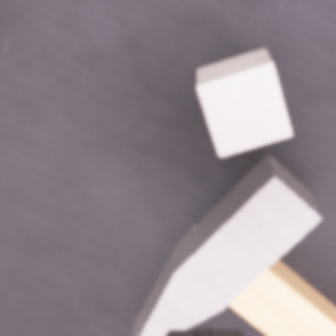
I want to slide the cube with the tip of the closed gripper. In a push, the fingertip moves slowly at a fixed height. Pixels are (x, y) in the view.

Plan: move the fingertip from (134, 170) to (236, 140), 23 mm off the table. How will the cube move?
It slides, and turns counterclockwise by about 35° (seen from above).

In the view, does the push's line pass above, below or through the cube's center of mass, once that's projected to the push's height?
Below it
